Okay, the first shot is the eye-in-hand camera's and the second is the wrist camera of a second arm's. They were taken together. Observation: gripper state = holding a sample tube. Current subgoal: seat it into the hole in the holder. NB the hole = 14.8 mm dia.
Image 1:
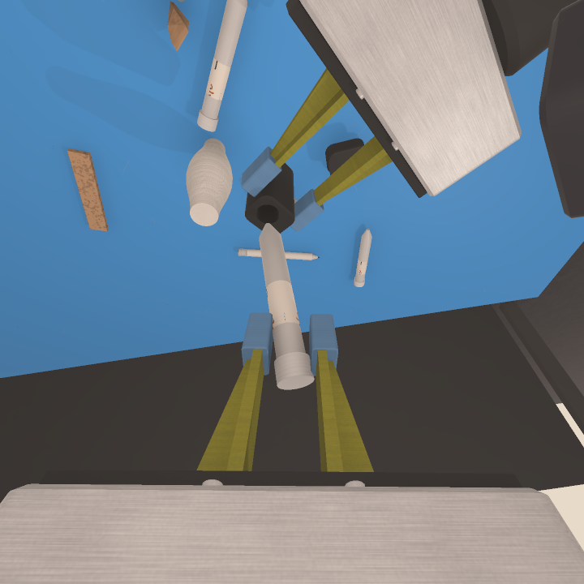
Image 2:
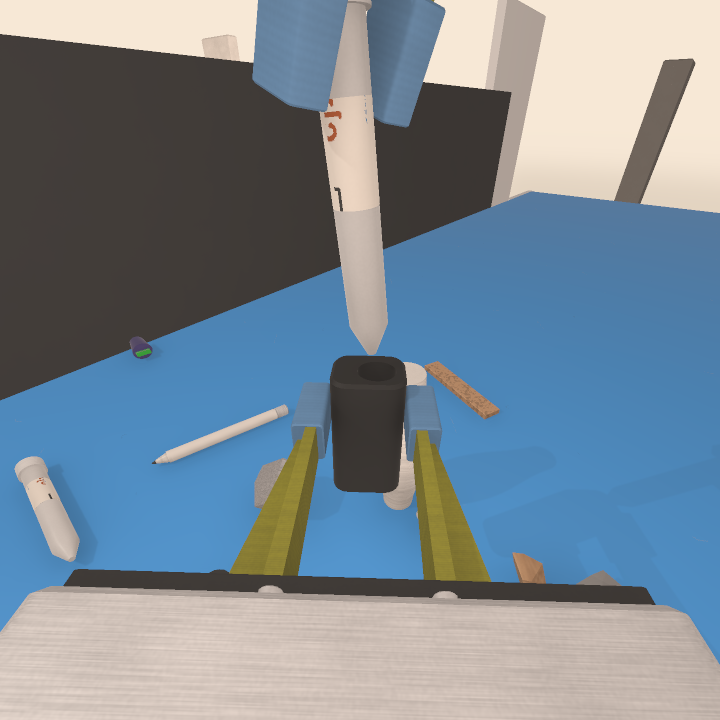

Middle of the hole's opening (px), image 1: [267, 214]
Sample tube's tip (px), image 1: [267, 225]
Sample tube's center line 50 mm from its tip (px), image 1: [278, 287]
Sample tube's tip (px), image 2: [371, 352]
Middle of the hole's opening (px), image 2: [376, 371]
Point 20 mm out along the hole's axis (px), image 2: [378, 321]
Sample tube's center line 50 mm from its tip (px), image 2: [356, 209]
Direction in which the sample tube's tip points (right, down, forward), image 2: [0.09, 0.81, 0.57]
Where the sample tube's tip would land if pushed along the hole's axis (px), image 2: [371, 368]
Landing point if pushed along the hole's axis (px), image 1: [268, 218]

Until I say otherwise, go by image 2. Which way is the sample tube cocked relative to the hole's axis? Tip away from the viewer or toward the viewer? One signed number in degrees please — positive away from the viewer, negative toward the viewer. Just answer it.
5.9

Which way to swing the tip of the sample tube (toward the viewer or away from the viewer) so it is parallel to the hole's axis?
Toward

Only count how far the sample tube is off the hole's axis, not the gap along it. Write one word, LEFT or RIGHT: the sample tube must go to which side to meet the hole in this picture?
RIGHT

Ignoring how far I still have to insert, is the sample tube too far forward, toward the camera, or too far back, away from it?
It's too far back.

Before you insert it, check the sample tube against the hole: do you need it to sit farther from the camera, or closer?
Closer

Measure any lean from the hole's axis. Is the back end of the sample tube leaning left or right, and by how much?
Left, 6.2°

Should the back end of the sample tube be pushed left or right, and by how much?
Right, 6.2°
